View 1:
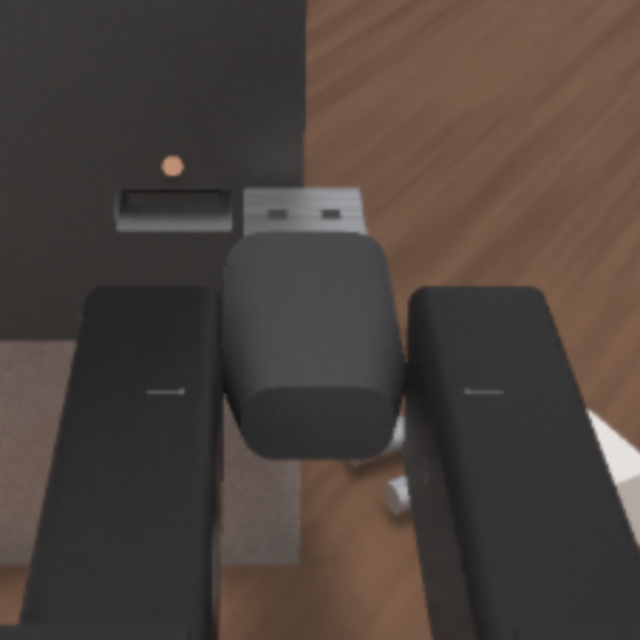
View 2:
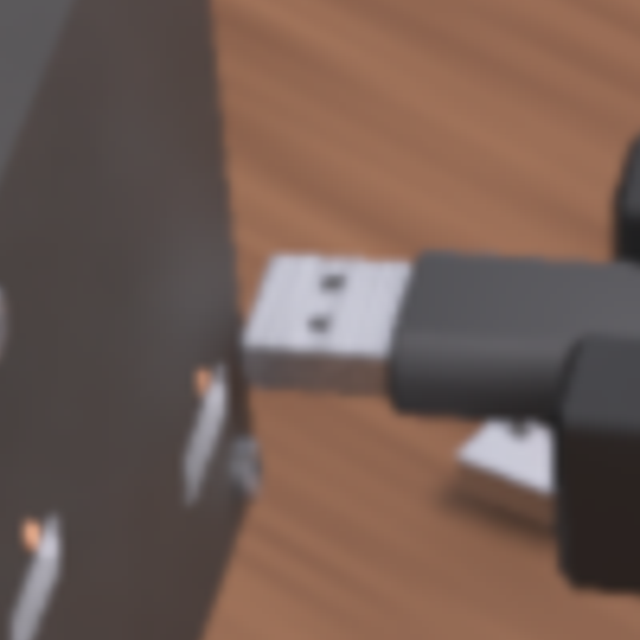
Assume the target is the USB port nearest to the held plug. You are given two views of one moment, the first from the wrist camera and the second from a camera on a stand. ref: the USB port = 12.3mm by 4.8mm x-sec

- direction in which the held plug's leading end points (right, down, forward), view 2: [-0.96, -0.07, 0.28]
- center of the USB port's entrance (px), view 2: (205, 434)
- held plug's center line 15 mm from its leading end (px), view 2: (443, 334)
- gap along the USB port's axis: 1.3 mm
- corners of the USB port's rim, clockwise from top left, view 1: (114, 189), (232, 189), (232, 230), (115, 230)
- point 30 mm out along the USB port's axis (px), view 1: (154, 387)
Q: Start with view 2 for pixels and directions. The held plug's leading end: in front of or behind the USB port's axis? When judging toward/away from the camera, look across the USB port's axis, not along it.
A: behind
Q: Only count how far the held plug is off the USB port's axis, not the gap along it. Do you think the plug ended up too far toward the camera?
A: No
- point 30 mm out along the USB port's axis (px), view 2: (586, 465)
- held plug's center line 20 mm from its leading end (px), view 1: (310, 316)
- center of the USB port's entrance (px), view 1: (173, 210)
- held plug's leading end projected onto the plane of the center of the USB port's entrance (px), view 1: (301, 200)
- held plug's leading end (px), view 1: (301, 206)
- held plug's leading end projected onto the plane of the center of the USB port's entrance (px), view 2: (241, 319)
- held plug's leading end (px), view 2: (257, 320)
